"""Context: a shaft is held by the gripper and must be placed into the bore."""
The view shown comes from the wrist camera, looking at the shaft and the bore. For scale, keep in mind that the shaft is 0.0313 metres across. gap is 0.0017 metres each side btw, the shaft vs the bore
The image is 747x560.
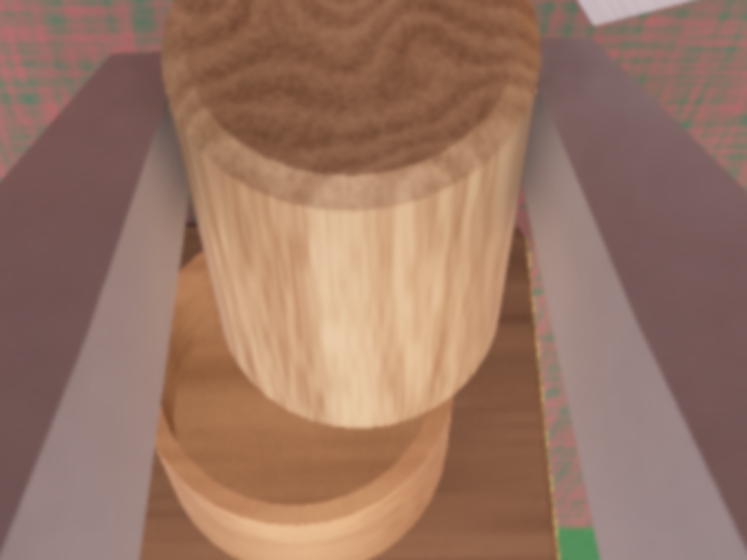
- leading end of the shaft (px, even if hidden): [358, 297]
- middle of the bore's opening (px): [295, 364]
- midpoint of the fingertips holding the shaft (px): [352, 97]
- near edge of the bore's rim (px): [306, 504]
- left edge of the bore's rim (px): [156, 376]
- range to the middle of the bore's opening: 18.5 cm
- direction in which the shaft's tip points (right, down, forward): [0.04, 0.54, 0.84]
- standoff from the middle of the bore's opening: 19.7 mm
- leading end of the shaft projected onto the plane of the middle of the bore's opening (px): [360, 358]
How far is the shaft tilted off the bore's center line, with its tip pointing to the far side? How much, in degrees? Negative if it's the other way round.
-2
